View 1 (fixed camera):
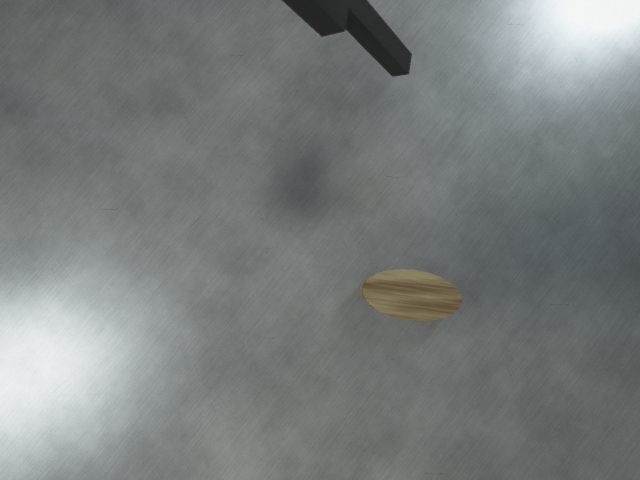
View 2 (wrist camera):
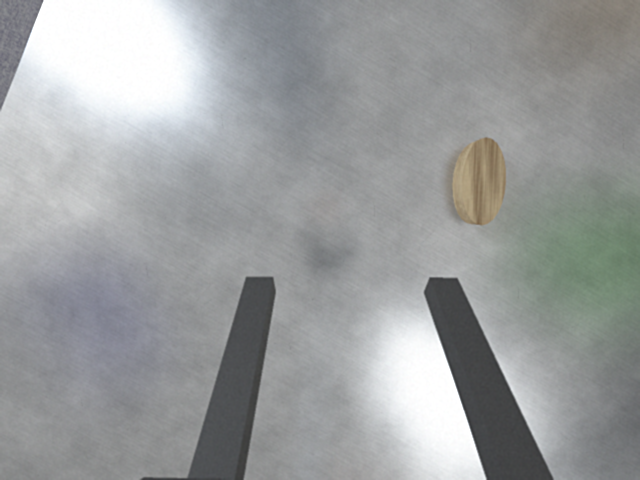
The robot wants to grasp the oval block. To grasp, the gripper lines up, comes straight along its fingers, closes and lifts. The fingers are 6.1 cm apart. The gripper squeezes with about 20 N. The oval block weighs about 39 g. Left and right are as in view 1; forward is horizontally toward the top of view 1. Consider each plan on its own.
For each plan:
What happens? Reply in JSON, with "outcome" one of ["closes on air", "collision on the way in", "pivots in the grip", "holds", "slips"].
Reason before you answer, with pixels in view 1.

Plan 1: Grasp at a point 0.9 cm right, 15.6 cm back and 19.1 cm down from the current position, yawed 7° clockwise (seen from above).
Open fingertips: (374, 321) and (391, 257)
Their height above the table: 0.9 cm
Way in: clear.
The fingers overlap it by 1.7 cm from their tips.
Width at the pads: 3.9 cm
Once gripped, the pads press on it about 15° from head-on.
Weight: about 39 g
Center of mass: (409, 294)
The pads can hold that.
Answer: {"outcome": "holds"}

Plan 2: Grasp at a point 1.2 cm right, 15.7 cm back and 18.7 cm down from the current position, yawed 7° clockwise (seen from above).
Open fingertips: (377, 322) and (395, 257)
Their height above the table: 1.3 cm
Way in: clear.
The fingers overlap it by 1.2 cm from their tips.
Width at the pads: 4.0 cm
Once gripped, the pads press on it about 10° from head-on.
Weight: about 39 g
Center of mass: (409, 294)
The pads can hold that.
Answer: {"outcome": "holds"}

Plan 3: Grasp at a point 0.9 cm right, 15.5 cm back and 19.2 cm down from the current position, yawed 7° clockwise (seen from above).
Open fingertips: (373, 320) and (390, 256)
Their height above the table: 0.8 cm
Way in: clear.
The fingers overlap it by 1.9 cm from their tips.
Width at the pads: 3.8 cm
Once gripped, the pads press on it about 15° from head-on.
Weight: about 39 g
Center of mass: (409, 294)
The pads can hold that.
Answer: {"outcome": "holds"}
